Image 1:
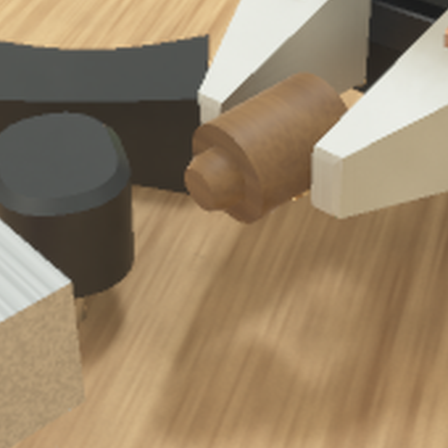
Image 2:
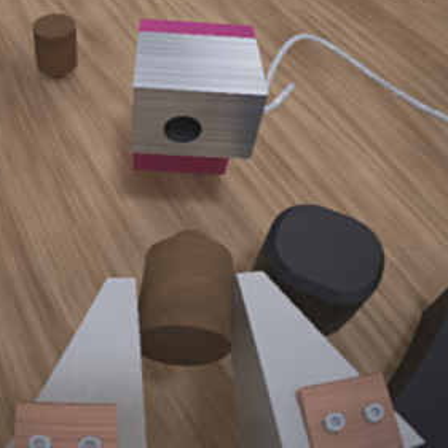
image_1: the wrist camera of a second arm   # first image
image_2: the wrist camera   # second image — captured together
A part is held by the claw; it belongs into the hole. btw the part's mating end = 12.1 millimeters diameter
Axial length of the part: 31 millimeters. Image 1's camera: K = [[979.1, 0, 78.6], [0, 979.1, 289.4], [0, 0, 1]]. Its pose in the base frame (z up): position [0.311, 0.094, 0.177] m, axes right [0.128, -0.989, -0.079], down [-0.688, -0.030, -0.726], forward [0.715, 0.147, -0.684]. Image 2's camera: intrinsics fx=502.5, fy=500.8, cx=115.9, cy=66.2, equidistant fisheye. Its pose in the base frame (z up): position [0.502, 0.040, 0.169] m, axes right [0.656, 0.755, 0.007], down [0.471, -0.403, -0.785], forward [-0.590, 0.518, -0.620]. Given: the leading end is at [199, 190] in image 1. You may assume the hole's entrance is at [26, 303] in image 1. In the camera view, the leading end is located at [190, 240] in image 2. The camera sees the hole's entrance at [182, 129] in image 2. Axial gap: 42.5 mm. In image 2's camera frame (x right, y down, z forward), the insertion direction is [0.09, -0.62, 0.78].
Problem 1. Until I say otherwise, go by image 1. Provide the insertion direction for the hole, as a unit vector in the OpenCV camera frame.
[-0.80, 0.45, -0.39]
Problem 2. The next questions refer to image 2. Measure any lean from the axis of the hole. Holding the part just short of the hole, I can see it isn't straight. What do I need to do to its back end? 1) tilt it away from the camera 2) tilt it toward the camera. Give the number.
1
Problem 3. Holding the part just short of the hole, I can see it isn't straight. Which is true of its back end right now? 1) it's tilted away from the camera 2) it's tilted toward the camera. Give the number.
2
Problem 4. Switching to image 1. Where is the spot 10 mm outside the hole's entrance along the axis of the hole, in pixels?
[71, 278]
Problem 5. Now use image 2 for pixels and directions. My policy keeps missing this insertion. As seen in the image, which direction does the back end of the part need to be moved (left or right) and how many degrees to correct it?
Right, 3.2 degrees
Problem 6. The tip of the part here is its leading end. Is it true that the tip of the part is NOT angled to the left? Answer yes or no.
yes
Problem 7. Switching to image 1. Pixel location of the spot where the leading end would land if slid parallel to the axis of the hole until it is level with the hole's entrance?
[19, 289]
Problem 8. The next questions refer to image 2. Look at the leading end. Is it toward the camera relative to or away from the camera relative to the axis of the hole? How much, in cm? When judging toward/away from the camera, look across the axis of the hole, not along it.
Toward, 0.20 cm
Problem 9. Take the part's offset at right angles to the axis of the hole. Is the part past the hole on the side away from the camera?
No
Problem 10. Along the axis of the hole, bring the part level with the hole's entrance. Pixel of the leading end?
[189, 125]
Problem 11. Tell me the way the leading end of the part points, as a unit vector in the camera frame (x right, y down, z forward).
[0.15, -0.54, 0.83]
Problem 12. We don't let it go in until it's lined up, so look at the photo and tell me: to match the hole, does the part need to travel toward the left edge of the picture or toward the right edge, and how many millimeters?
Toward the left edge, 2.0 mm
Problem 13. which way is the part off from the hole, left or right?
right
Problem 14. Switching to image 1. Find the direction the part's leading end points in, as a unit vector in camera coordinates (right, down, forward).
[-0.83, 0.48, -0.29]
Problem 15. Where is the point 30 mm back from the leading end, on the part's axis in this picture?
[316, 123]
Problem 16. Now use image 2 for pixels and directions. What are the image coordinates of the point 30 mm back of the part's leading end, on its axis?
[182, 344]
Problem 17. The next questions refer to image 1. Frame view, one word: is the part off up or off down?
up
